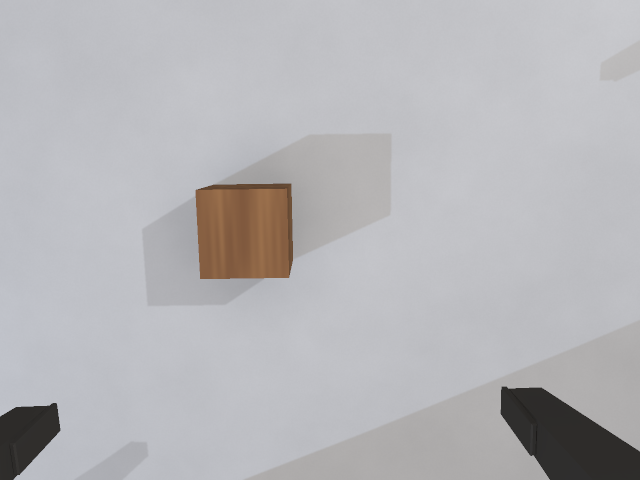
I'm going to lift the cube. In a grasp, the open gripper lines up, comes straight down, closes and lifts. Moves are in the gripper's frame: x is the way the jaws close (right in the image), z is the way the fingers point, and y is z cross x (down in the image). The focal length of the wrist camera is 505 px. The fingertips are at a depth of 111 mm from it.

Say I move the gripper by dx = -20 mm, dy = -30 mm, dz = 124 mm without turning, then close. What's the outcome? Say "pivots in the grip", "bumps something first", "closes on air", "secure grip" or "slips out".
secure grip

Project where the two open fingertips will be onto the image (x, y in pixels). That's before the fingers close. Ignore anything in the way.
(144, 216) and (359, 208)

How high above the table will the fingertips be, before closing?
19 mm

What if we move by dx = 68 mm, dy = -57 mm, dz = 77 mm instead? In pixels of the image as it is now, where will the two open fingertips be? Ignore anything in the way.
(343, 145) and (619, 135)

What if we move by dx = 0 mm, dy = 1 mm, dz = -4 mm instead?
(51, 431) and (506, 414)

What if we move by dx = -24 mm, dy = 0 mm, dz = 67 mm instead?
(87, 320) and (363, 310)

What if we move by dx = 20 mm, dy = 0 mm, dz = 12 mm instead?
(167, 387) and (564, 372)

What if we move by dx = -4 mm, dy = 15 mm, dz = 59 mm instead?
(140, 367) and (426, 357)

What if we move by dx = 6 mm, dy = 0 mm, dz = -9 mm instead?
(64, 438) and (544, 420)
